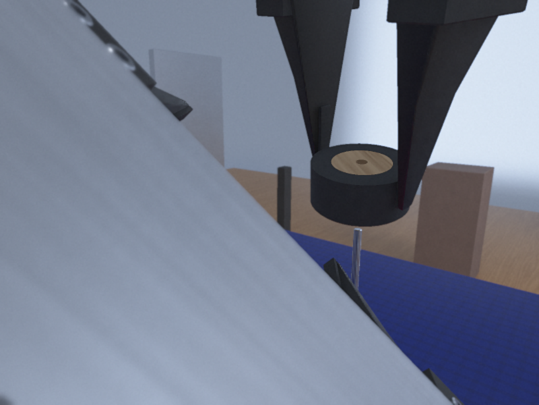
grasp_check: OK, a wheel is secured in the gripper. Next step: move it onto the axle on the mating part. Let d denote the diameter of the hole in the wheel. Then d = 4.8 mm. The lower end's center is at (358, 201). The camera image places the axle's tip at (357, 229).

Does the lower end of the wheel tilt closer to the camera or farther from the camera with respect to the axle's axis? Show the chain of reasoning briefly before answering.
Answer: If it were straight, the wheel would be seen about 76° from end-on
It's seen about 61° from end-on
Its upper end leans 76 - 61 = 15° closer to the camera, so its lower end points farther from the camera
=> farther
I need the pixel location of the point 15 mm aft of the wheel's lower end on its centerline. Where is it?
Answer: (361, 169)
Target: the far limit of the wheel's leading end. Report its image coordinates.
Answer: (360, 179)
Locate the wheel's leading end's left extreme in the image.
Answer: (310, 198)
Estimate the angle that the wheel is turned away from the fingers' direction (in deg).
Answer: 0 degrees
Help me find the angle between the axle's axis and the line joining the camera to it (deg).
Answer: 72 degrees
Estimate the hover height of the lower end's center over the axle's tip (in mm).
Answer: 11.5 mm
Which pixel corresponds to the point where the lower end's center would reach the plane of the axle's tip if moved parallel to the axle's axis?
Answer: (357, 227)
